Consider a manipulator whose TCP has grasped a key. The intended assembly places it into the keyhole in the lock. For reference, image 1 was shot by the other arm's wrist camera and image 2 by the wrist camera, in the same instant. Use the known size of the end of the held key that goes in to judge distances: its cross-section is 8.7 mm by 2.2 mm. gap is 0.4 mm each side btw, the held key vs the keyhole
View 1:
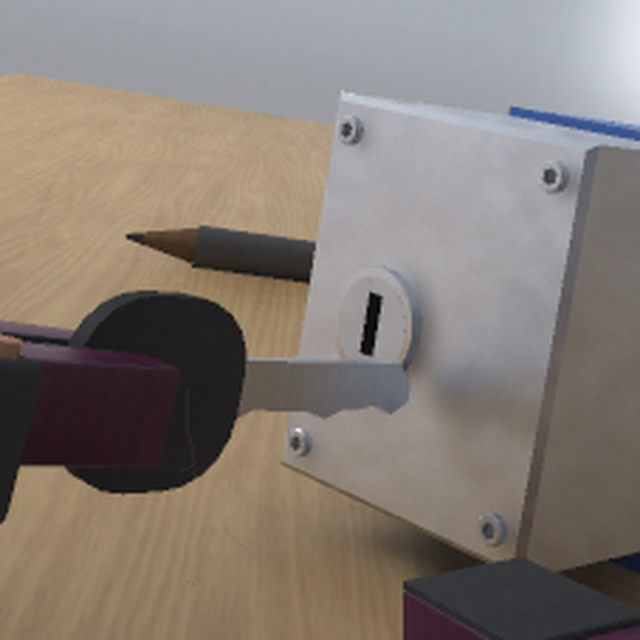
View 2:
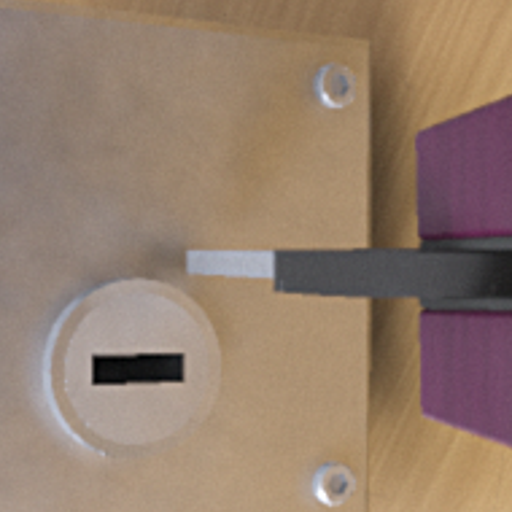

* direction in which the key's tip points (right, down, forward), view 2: [-0.60, -0.05, 0.80]

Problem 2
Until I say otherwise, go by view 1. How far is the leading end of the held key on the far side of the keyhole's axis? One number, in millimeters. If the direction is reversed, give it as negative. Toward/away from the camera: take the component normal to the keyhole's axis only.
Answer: -7.9

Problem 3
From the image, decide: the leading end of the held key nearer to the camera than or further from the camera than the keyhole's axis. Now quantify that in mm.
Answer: 7.9 mm nearer
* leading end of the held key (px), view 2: (216, 261)
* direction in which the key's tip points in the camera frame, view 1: [0.64, 0.11, 0.76]
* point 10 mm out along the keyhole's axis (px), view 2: (185, 374)
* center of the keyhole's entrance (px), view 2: (139, 368)

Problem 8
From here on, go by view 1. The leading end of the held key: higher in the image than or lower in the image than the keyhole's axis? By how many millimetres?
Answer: 10.2 mm lower

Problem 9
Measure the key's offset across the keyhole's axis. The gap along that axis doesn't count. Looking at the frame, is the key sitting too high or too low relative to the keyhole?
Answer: Too low

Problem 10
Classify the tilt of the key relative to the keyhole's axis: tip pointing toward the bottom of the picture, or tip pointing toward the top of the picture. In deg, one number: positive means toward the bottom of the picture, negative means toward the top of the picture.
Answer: 3

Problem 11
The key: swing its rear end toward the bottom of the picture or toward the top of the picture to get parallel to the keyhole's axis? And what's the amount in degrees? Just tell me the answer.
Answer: 3° down
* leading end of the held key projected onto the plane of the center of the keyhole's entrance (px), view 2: (210, 261)
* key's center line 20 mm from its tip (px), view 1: (298, 391)
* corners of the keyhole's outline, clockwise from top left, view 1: (369, 291), (383, 295), (372, 357), (359, 352)
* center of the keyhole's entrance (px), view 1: (371, 324)
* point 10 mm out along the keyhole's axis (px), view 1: (321, 325)
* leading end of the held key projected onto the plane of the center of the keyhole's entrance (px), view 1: (411, 391)
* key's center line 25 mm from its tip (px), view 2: (336, 266)
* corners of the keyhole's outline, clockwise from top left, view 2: (91, 354), (184, 352), (184, 382), (91, 385)
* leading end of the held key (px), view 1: (404, 391)
